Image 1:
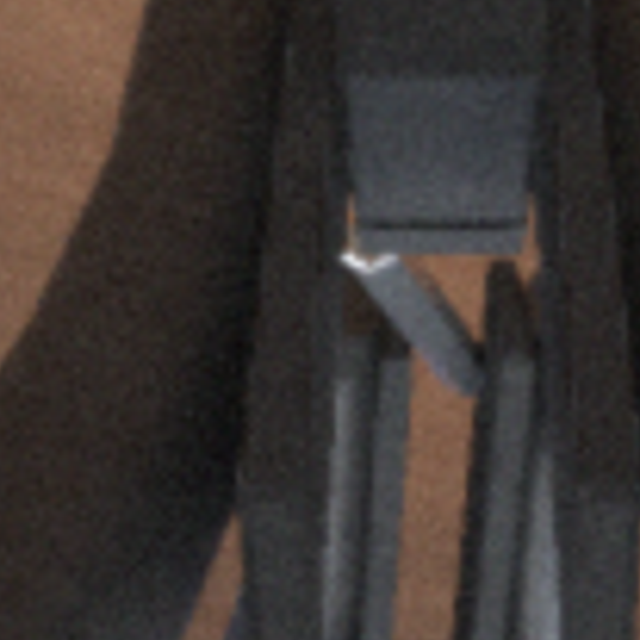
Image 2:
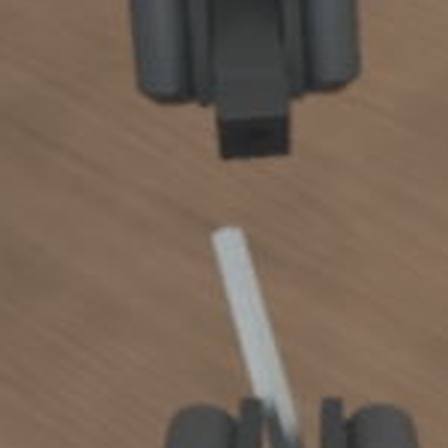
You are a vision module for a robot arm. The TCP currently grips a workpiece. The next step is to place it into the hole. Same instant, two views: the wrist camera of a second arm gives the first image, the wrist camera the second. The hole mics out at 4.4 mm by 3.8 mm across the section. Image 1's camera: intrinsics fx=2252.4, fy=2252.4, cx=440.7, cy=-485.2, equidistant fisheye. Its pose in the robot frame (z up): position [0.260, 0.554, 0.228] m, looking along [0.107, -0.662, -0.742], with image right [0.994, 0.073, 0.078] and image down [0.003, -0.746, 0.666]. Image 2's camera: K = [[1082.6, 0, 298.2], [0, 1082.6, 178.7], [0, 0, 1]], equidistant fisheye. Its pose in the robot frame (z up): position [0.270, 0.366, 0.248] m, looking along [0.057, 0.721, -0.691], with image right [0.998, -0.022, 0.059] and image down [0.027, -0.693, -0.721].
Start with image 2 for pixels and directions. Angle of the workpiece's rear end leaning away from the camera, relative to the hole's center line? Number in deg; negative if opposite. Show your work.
If it were straight, the workpiece would be seen about 60° from end-on
It's seen about 60° from end-on
Its rear end leans 60 - 60 = 0°
Answer: 0
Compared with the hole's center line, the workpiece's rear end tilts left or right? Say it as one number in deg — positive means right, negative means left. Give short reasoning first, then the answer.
Tip at [226, 234]
20 mm back along its center line: [275, 406]
If it were straight, that would be at [240, 412]
The difference has a component of 35.6 px right
At about 10.31 px/mm, that's 35.6 / 10.31 = 3.5 mm
Its rear end leans asin(3.5 / 20) = 10° that way, so its tip points left
Answer: 10
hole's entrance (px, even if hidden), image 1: [441, 173]
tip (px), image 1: [370, 240]
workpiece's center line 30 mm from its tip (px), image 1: [459, 363]
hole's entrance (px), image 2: [254, 138]
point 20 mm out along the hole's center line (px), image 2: [269, 299]
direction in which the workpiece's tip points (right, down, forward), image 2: [-0.27, -0.81, 0.52]
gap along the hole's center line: 12.0 mm
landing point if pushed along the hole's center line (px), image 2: [219, 140]
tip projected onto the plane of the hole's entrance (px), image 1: [363, 175]
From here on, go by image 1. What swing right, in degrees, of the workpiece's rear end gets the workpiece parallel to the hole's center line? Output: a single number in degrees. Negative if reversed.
-10
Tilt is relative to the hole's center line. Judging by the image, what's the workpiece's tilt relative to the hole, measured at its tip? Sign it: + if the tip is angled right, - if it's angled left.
-10°
